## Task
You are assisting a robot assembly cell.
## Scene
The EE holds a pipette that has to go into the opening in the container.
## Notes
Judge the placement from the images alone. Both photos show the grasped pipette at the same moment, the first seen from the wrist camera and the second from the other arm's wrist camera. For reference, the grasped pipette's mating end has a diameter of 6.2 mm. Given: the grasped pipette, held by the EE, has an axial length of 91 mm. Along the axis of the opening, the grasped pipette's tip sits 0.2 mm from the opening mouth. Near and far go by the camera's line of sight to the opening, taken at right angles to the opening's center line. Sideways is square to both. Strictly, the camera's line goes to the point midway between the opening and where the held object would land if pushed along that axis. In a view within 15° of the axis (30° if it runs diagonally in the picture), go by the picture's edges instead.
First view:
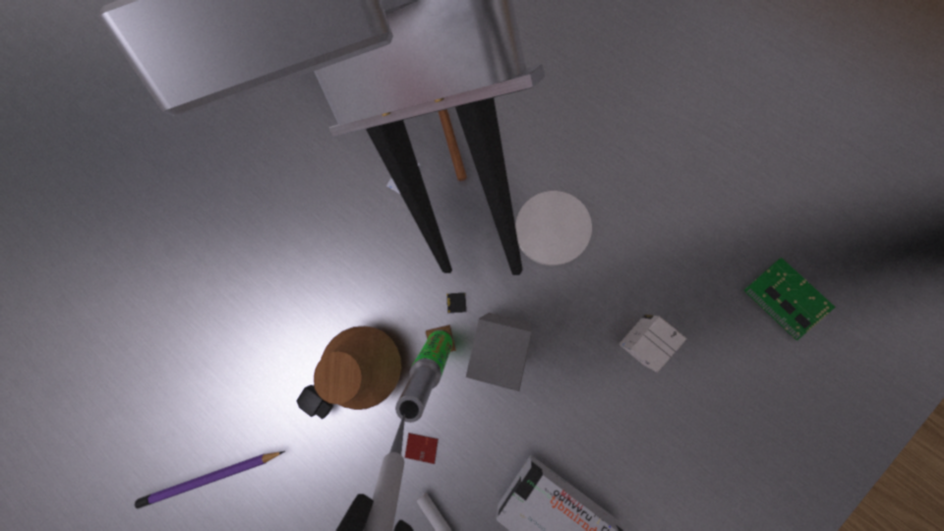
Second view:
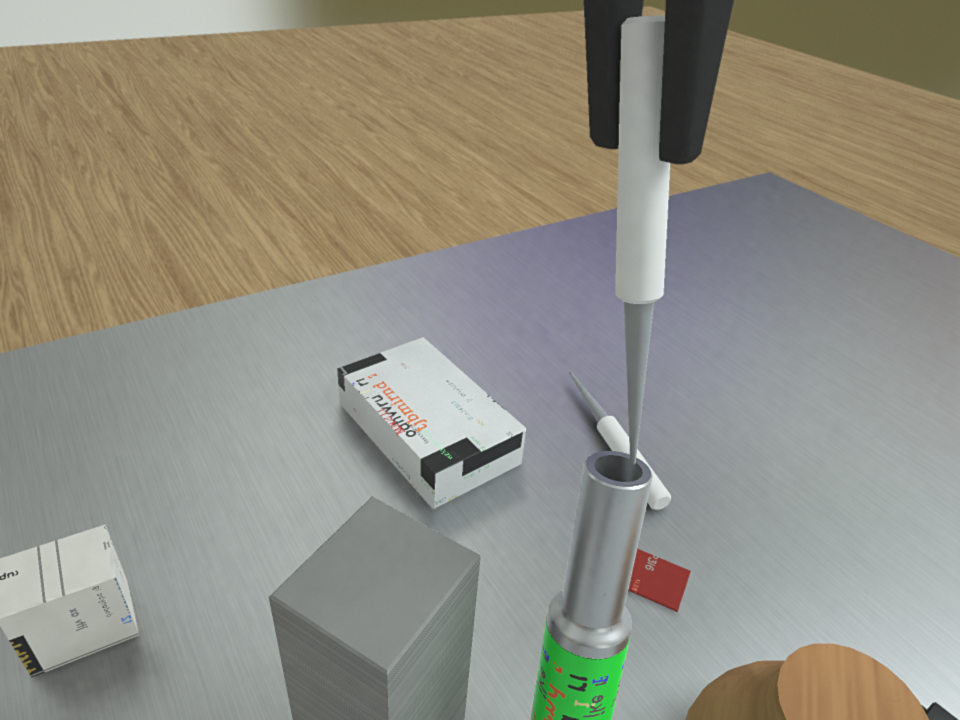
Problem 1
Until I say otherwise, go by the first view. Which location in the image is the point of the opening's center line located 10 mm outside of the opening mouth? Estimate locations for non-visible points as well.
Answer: (404, 419)
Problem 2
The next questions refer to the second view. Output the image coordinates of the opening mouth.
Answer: (618, 468)
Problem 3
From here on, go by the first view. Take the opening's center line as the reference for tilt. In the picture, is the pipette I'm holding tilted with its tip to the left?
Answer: Yes
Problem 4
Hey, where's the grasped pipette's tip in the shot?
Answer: (404, 415)
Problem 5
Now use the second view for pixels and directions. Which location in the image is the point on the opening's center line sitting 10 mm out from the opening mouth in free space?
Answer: (625, 429)
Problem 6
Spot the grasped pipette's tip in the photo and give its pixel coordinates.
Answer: (632, 463)
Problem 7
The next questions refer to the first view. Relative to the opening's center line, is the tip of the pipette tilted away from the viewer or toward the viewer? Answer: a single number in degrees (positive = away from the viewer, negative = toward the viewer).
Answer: 4
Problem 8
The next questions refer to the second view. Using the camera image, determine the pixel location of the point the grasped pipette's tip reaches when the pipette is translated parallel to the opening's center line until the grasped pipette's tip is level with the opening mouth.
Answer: (632, 464)
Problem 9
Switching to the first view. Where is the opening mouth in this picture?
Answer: (409, 409)
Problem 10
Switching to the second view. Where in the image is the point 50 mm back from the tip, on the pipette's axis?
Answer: (640, 245)
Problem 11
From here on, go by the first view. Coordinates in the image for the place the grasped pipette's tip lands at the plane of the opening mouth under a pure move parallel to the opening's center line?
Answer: (404, 414)
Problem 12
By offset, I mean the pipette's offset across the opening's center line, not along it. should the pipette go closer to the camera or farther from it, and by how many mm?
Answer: closer to the camera, 4.0 mm
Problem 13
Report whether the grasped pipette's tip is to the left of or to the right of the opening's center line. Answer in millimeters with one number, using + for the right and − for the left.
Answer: -1.2
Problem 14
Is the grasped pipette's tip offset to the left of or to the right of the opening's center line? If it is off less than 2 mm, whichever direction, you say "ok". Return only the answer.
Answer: ok
